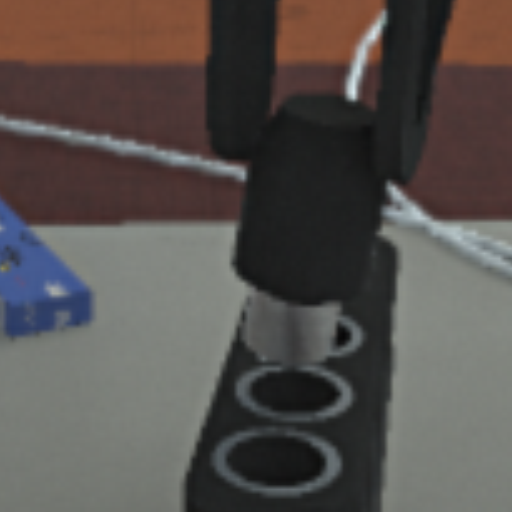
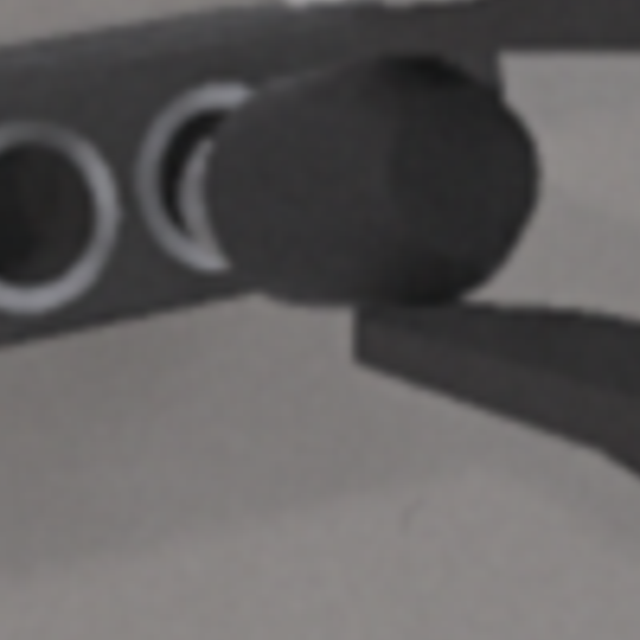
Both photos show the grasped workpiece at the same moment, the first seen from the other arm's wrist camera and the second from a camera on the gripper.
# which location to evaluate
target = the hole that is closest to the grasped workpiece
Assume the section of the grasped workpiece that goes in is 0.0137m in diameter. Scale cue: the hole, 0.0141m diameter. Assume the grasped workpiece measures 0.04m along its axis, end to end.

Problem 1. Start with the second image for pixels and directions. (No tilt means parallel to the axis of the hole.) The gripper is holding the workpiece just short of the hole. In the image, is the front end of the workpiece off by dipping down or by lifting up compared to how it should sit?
down

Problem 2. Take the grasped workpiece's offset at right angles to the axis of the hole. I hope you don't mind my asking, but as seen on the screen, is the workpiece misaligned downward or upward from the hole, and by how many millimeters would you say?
Downward, 2.0 mm
